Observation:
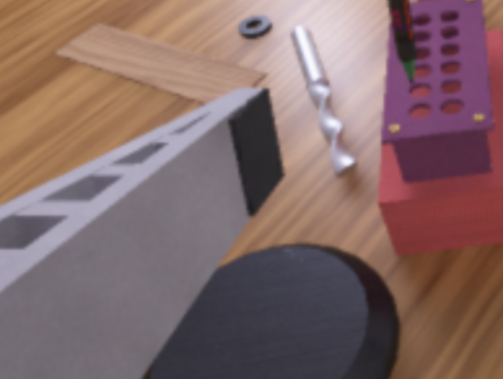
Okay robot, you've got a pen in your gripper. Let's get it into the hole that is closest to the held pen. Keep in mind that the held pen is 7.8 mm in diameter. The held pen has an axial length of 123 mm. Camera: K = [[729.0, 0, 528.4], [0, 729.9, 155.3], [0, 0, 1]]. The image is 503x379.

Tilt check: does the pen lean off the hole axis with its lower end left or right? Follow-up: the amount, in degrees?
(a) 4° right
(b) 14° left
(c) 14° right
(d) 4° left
d
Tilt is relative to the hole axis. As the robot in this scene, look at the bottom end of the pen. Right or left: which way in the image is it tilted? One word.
left
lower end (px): [412, 84]
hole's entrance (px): [420, 110]
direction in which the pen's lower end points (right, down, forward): [0.03, 0.74, 0.67]
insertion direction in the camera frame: [0.08, 0.70, 0.71]
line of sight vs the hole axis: 50°
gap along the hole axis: 15.3 mm
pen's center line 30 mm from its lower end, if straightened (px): [395, 20]
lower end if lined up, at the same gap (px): [412, 81]
